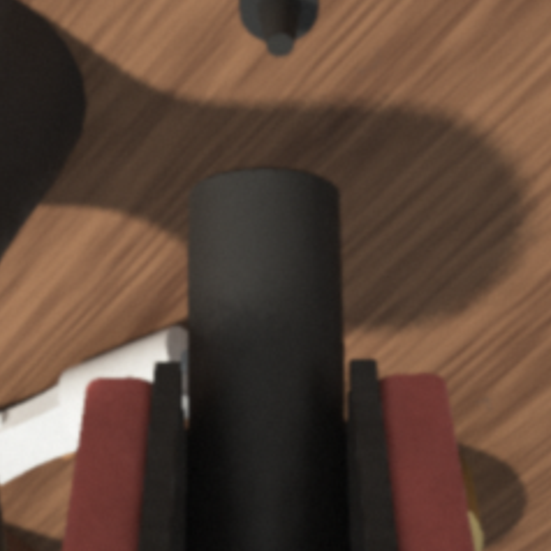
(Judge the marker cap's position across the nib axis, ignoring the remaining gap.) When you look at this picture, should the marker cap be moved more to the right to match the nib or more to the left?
right

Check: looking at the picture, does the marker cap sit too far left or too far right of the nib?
Too far left

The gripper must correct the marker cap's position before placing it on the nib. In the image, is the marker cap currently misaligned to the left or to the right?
To the left

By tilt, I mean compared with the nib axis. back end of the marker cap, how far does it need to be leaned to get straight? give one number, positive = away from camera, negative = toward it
-31.8°
